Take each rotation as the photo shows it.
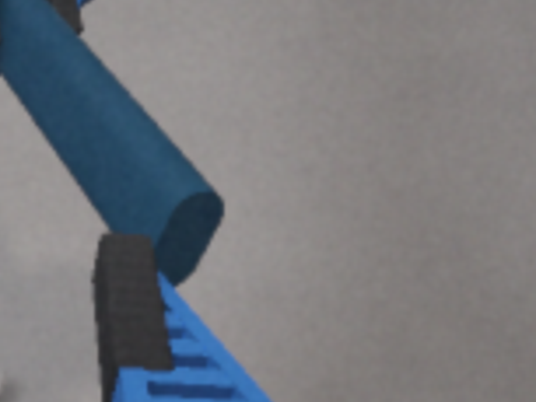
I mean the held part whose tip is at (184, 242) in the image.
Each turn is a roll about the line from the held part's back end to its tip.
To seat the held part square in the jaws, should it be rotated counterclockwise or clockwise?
counterclockwise
